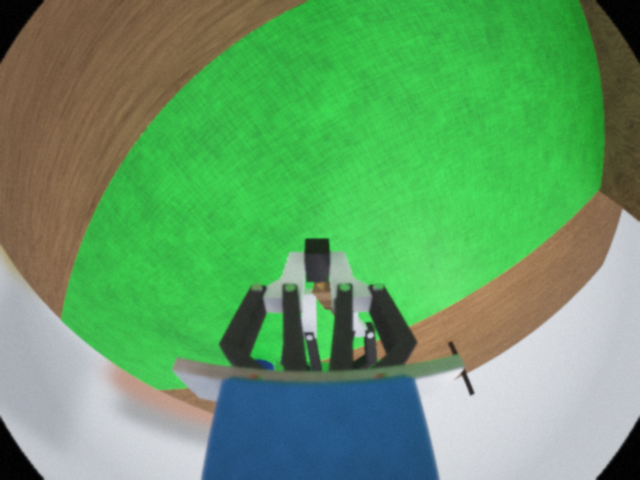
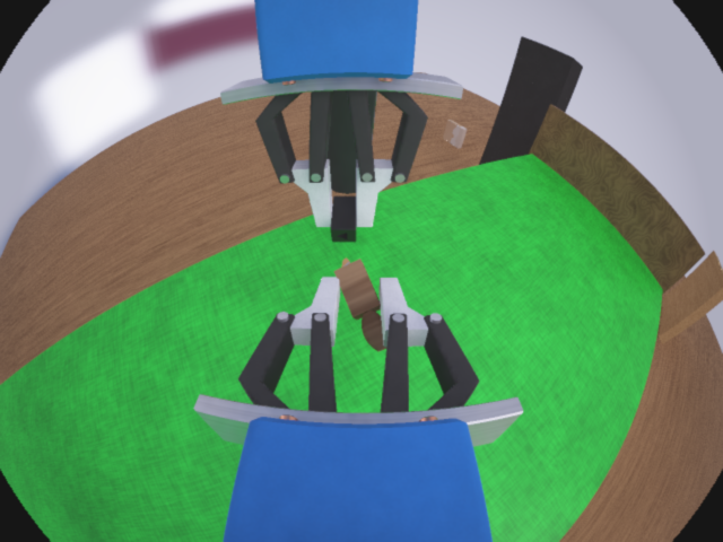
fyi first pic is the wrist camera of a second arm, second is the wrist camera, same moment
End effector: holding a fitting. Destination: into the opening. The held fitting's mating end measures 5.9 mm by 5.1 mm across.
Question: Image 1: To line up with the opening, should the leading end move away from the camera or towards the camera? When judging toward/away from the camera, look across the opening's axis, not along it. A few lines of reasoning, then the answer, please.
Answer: Image 1: leading end at (319, 283), opening at (317, 274)
Image 2: leading end at (345, 259), opening at (343, 236)
Let g be the gap along the axis, d the offset away from image 1's camera, and s the offset to the right in image 1
s ≈ 1.4 mm
In image 1 it looks 5.3 mm out along the axis: 0.64 g - 0.77 d + 0.01 s = 5.3
In image 2 it looks 11.8 mm out along the axis: 0.82 g + 0.57 d - 0.05 s = 11.8
Solving: g = 12.2 mm, d = 3.3 mm
Final answer: towards
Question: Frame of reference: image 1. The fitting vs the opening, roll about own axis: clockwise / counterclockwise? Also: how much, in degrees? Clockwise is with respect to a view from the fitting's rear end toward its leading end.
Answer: Unclear from this view: somewhere between 1 degree counterclockwise and 32 degrees counterclockwise. I'd look again from closer, or from another side.
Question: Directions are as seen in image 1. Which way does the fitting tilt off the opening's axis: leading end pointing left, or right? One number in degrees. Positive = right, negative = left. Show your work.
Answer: Leading end at (319, 283)
20 mm back along its center line: (330, 298)
If it were straight, that would be at (319, 299)
The difference has a component of 10.4 px right
At about 1.4 px/mm, that's 10.4 / 1.4 = 7.4 mm
Its rear end leans asin(7.4 / 20) = 22° that way, so its leading end points left
Final answer: -22
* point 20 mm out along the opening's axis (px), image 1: (317, 293)
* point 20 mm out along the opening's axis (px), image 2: (341, 269)
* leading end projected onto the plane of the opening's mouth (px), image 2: (346, 239)
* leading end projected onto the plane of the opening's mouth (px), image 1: (319, 270)
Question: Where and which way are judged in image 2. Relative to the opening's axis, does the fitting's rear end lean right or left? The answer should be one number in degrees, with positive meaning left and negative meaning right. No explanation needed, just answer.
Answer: -22
